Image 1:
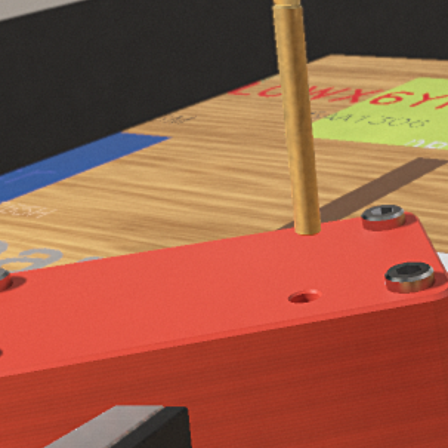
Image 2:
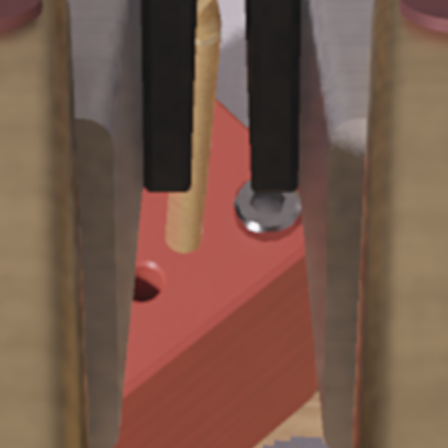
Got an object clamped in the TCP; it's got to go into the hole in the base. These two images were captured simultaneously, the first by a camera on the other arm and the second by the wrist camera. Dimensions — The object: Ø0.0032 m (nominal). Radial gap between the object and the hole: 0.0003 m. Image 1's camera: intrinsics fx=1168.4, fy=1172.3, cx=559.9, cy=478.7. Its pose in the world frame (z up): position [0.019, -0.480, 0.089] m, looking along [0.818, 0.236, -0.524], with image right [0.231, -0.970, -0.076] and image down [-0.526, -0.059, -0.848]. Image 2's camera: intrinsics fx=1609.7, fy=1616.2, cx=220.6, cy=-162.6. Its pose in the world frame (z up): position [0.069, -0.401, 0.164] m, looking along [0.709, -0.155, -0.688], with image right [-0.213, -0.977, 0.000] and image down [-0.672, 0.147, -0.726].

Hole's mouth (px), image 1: [304, 296]
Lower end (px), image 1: [308, 232]
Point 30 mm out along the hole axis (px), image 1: [256, 58]
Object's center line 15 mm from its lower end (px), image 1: [296, 108]
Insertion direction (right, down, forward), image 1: [0.08, 0.85, 0.52]
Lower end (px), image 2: [183, 239]
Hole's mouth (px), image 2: [142, 282]
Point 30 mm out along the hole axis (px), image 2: [129, 79]
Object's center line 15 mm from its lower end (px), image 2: [193, 126]
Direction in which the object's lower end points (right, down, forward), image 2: [-0.07, 0.77, 0.63]
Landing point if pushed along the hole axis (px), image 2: [185, 297]
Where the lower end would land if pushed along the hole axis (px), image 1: [322, 304]
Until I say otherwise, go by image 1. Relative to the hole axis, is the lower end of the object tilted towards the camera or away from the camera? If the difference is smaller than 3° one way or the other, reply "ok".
ok
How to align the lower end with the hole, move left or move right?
Left
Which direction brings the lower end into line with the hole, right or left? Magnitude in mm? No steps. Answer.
2 mm left
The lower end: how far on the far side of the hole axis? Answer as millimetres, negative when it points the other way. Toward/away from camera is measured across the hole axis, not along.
-4
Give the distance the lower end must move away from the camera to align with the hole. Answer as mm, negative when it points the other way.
4
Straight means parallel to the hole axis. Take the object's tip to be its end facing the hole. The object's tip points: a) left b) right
a
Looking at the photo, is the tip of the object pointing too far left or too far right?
It's pointing too far left.
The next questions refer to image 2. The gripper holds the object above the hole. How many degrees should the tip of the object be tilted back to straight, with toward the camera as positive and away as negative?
-4°
